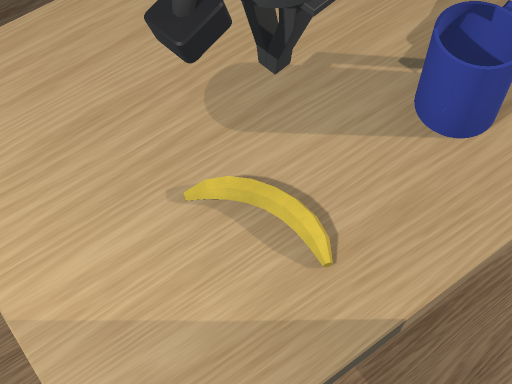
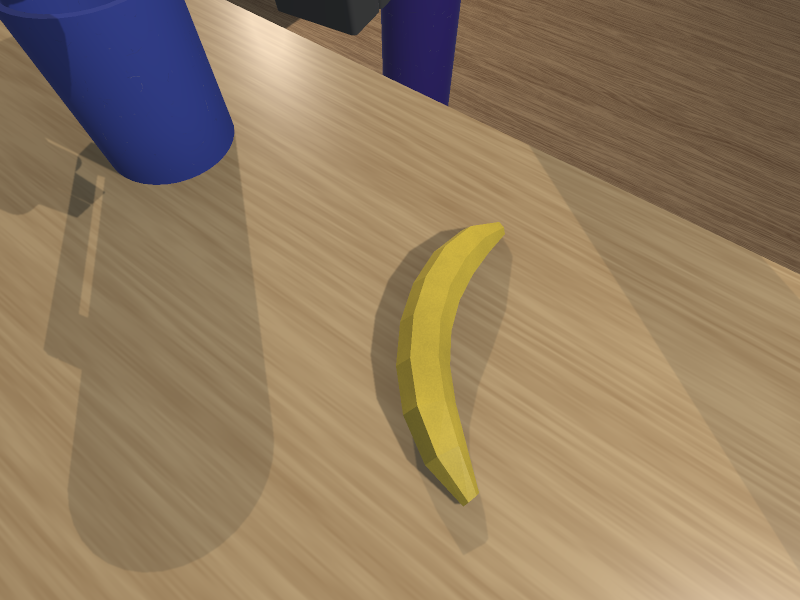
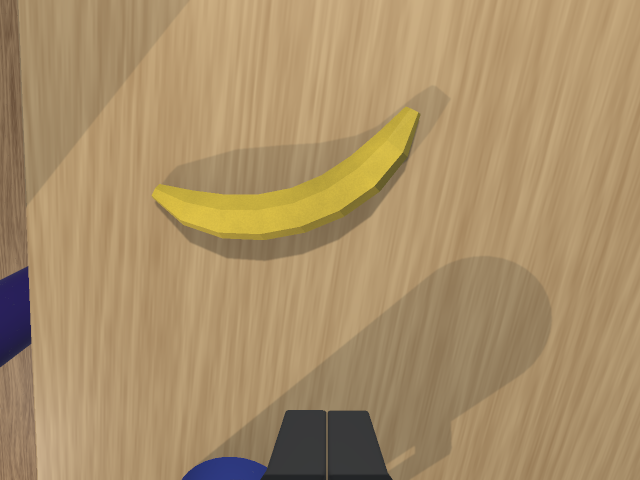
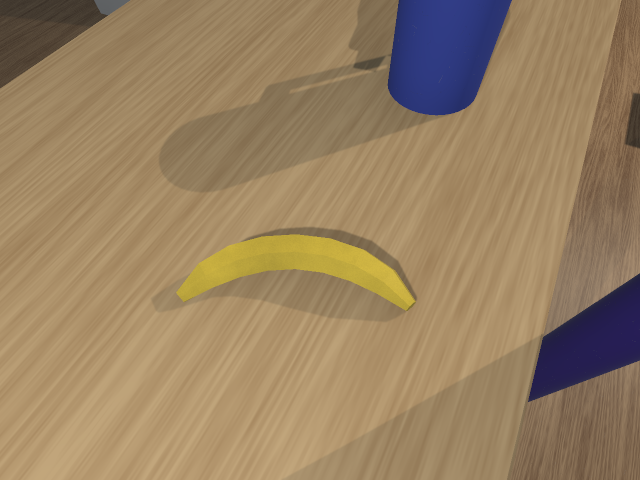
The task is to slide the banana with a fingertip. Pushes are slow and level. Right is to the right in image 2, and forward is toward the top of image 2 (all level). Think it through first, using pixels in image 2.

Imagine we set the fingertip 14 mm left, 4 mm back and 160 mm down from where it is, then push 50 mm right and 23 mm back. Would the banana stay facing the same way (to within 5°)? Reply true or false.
Center of mass: (440, 329)
Path: (347, 344) to (450, 389)
Looking along the push, its line passes 27 mm right of the center of mass.
Pushing on the right turns it counterclockwise.
Answer: false
